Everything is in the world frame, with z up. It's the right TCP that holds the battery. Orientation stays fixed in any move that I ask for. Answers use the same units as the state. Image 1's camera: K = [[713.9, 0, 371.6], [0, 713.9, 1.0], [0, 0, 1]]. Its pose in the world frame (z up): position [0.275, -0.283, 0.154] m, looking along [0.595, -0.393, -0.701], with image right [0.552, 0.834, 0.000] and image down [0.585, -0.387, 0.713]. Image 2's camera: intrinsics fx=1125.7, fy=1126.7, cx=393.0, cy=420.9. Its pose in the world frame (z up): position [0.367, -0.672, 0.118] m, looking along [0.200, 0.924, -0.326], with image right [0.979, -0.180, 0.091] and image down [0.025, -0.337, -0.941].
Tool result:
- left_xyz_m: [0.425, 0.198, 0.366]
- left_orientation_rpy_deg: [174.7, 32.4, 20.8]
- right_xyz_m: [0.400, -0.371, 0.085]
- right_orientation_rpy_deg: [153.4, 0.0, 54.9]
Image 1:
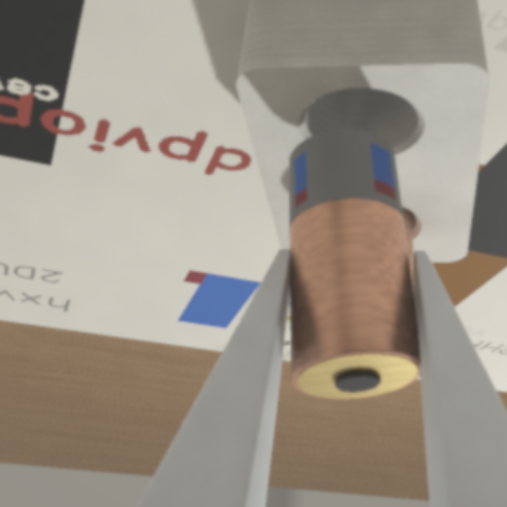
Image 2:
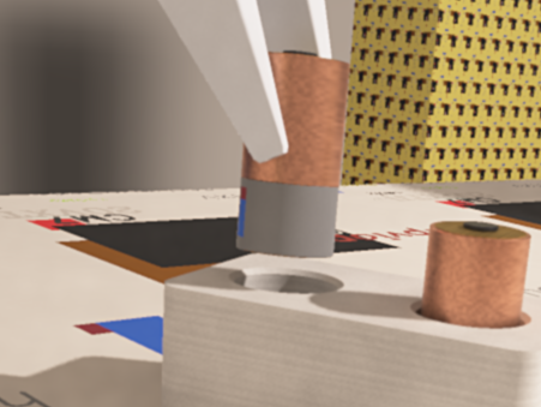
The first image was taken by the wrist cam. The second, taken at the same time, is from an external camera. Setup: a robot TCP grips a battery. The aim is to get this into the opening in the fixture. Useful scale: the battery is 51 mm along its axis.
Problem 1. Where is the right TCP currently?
[0.400, -0.371, 0.085]
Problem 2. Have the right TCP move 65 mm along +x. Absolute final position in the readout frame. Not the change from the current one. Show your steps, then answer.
Now at [0.400, -0.371, 0.085]
Move by [0.065, 0.000, 0.000]
x: 0.400 + 0.065 = 0.465
y: -0.371 + 0.000 = -0.371
z: 0.085 + 0.000 = 0.085
=> [0.465, -0.371, 0.085]
